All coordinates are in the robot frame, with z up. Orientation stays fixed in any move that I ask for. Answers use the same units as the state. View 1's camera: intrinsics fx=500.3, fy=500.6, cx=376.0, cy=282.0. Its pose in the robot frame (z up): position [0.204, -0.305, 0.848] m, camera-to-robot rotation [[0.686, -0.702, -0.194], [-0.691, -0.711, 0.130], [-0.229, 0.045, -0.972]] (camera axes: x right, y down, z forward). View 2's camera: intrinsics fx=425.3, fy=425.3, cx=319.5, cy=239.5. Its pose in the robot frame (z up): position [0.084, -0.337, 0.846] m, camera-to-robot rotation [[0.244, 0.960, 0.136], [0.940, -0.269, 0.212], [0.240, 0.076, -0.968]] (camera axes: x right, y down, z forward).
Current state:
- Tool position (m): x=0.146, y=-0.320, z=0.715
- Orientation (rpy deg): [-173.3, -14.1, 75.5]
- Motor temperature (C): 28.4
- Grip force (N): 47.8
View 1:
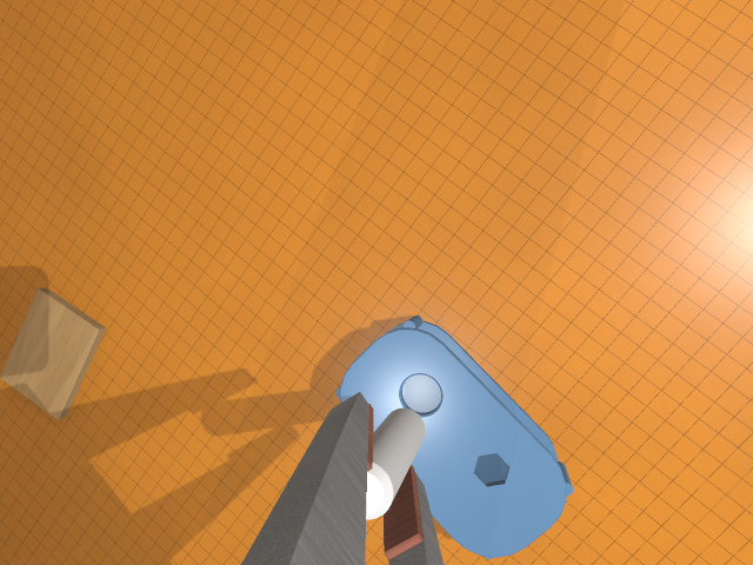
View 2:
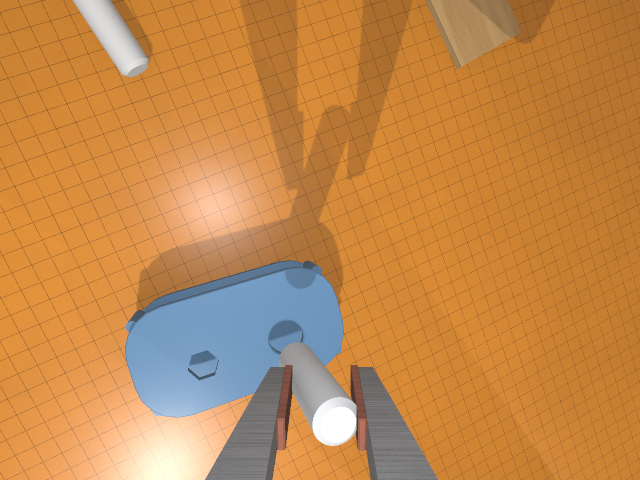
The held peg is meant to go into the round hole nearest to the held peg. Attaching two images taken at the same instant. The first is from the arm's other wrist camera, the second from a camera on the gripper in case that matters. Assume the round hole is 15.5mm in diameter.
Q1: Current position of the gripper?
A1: x=0.146, y=-0.320, z=0.715

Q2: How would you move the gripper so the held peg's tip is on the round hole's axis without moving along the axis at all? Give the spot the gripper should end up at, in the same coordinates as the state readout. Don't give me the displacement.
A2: x=0.148, y=-0.319, z=0.715
